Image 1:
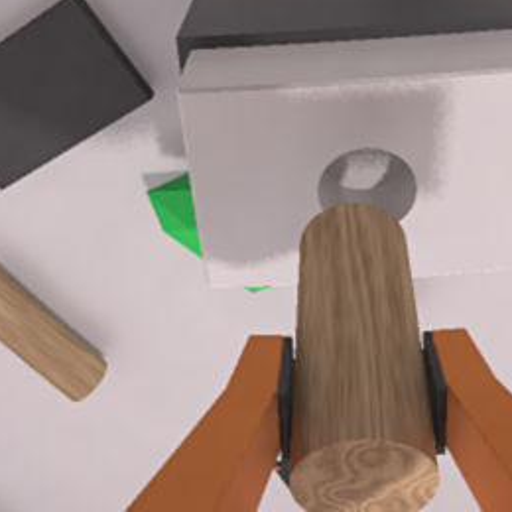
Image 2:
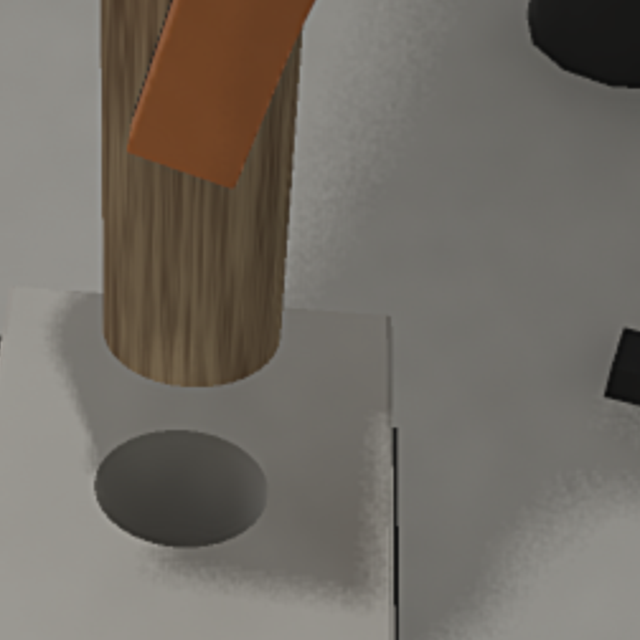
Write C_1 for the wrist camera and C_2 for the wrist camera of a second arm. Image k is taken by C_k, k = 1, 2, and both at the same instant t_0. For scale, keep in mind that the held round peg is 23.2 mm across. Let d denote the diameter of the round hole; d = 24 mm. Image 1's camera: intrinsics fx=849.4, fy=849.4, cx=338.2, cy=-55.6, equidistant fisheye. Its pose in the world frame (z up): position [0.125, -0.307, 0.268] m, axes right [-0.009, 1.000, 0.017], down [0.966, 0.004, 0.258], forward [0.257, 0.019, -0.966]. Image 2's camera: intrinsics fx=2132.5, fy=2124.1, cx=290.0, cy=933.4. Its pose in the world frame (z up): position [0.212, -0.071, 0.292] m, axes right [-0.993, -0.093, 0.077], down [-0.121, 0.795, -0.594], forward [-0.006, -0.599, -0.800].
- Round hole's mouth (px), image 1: (367, 191)
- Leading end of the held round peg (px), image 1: (353, 247)
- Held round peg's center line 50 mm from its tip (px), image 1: (361, 416)
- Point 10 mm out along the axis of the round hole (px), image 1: (369, 213)
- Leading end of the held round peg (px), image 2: (192, 330)
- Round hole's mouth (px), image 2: (181, 487)
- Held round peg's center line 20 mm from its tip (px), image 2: (196, 196)
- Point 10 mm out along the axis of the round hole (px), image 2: (184, 430)
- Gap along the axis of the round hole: 2.34 cm
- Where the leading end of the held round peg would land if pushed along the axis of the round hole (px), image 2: (185, 467)
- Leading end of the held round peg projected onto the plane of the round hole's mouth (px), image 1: (350, 191)
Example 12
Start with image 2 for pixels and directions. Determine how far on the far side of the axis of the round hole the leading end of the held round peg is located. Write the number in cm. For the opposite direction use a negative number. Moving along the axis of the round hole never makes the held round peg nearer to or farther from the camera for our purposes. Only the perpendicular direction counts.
0.41
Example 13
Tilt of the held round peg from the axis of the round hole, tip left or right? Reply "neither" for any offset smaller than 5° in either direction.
neither
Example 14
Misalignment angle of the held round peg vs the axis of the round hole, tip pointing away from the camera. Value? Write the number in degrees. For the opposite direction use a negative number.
0
